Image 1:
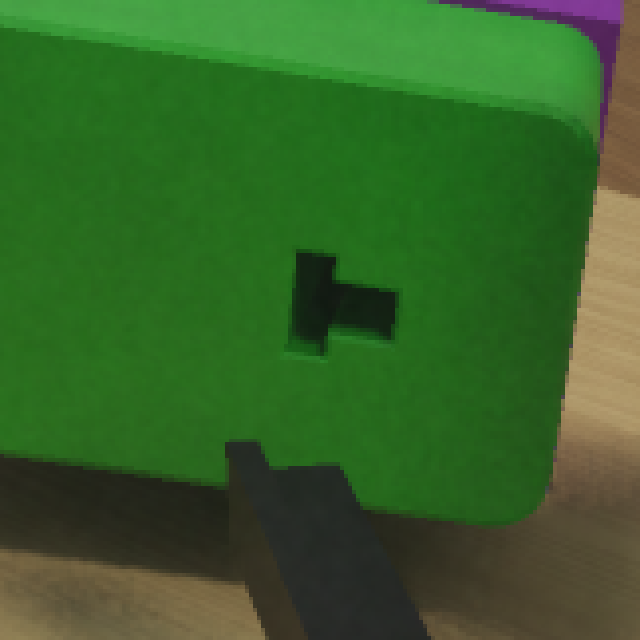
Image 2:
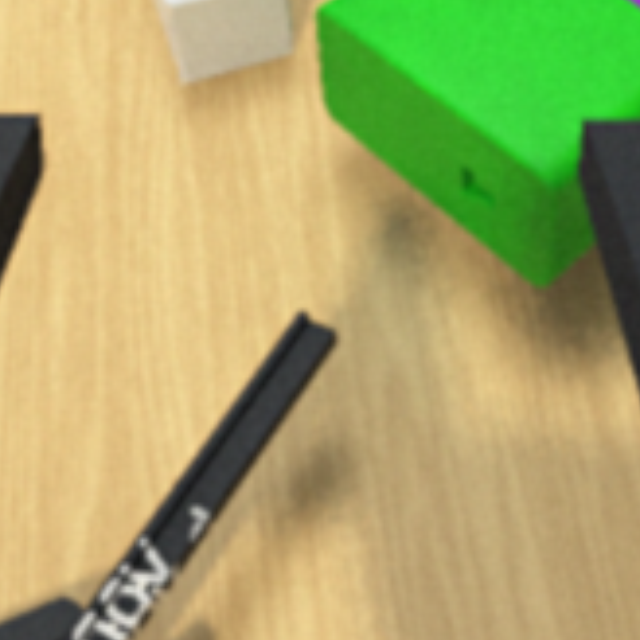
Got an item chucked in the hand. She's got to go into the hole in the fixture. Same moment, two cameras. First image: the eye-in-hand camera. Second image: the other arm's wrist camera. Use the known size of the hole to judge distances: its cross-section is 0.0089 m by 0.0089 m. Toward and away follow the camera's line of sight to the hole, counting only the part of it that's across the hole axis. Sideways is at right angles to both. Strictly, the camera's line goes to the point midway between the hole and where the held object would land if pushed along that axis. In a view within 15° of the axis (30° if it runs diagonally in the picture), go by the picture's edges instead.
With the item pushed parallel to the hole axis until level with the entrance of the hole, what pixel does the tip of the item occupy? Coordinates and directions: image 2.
(479, 197)

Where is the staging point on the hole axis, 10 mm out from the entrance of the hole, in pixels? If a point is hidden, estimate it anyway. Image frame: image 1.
(330, 341)

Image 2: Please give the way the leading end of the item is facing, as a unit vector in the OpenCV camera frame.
[0.51, -0.61, 0.61]

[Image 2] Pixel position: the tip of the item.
(321, 327)

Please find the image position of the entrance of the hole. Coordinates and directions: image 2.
(477, 190)

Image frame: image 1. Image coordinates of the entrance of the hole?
(342, 310)

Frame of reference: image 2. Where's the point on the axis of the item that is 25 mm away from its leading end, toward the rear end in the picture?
(246, 434)

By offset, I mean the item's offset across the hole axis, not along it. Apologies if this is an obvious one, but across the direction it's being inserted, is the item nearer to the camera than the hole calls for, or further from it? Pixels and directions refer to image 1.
further

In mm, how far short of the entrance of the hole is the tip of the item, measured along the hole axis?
43.3 mm

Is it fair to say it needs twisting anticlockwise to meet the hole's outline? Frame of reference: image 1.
No

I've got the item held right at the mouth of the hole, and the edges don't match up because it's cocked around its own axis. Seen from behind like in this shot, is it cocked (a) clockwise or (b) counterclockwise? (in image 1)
b

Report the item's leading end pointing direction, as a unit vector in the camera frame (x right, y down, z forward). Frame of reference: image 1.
[-0.29, -0.40, 0.87]

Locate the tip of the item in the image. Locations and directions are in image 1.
(283, 488)

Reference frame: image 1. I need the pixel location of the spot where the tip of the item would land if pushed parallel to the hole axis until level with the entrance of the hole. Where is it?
(346, 329)

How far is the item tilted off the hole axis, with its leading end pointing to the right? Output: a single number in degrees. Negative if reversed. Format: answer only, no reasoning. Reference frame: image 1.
-16

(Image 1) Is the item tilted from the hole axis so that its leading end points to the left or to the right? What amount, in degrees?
16° left
